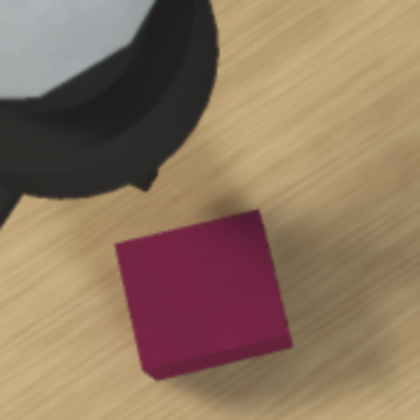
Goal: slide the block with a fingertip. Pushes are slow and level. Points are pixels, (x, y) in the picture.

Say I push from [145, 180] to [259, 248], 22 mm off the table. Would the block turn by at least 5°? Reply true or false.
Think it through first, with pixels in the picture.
In the picture, it goes mostly right.
The center of mass is at [206, 297].
The push's line passes above the center of mass.
Pushing right, above the center of mass, turns it clockwise.
Answer: true
